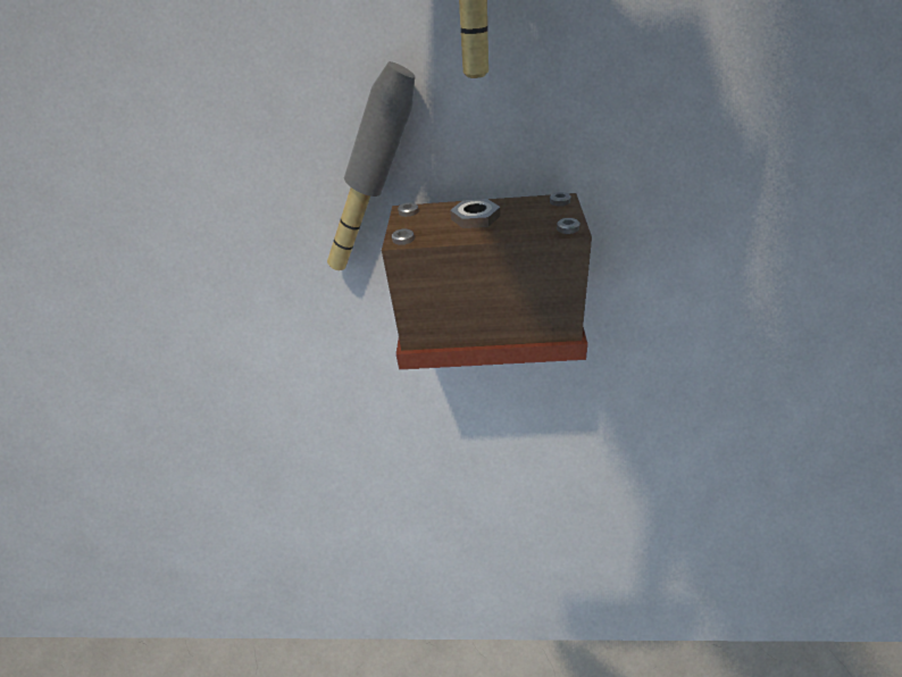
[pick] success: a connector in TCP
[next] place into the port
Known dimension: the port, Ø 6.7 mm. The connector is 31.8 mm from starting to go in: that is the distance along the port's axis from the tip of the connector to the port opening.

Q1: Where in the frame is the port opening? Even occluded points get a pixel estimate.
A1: (475, 208)
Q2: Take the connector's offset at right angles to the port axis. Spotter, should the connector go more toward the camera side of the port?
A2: Yes
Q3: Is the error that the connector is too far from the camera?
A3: Yes
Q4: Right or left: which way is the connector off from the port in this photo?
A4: It's off to the right.
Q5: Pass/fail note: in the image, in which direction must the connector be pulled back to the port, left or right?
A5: Left
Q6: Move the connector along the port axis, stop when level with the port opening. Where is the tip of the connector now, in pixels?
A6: (482, 203)
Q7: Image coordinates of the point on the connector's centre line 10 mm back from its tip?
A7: (474, 26)
